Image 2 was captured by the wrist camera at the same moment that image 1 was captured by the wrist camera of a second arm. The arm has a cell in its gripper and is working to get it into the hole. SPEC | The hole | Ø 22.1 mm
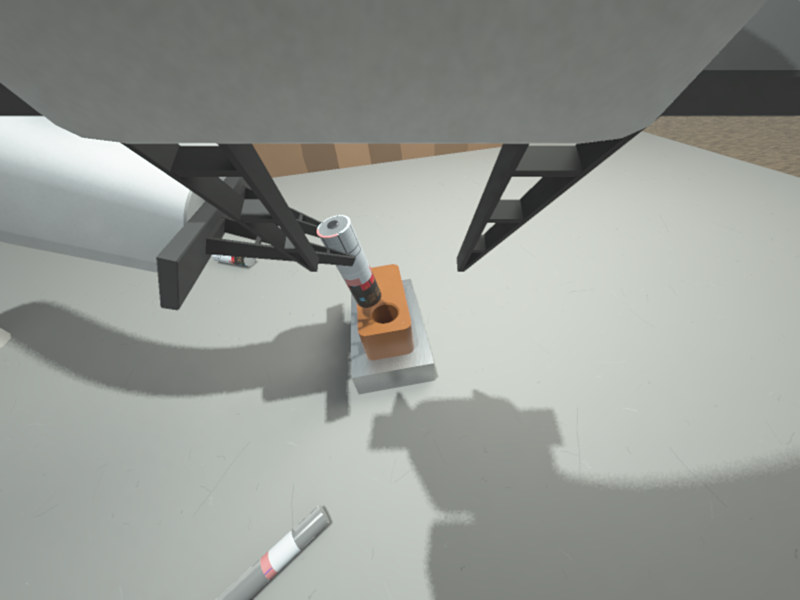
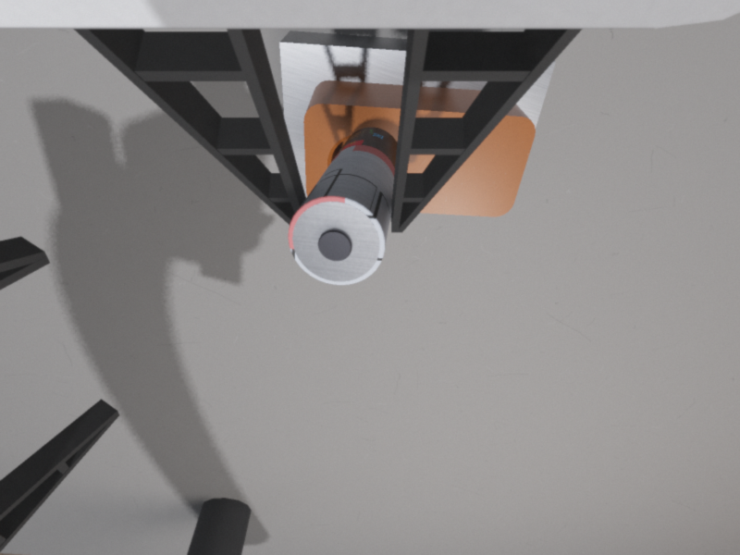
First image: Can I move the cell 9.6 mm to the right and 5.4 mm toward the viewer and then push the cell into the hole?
No. Tilt the cell's rear end 8 degrees to the right and 6 degrees away from the viewer, pivoting on its leading end. Then make that move, and push it straight in.
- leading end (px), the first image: [369, 297]
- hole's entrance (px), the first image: [384, 312]
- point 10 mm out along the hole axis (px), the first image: [382, 304]
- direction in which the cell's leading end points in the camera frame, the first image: [0.22, 0.61, 0.76]
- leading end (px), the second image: [371, 157]
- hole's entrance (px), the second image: [358, 165]
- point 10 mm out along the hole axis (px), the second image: [358, 176]
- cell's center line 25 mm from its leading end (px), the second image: [362, 179]
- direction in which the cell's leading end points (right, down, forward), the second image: [0.11, -0.51, 0.85]
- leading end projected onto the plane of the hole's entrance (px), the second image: [371, 141]
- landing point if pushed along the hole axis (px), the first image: [372, 310]
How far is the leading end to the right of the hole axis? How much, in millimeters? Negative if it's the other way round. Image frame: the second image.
4.9
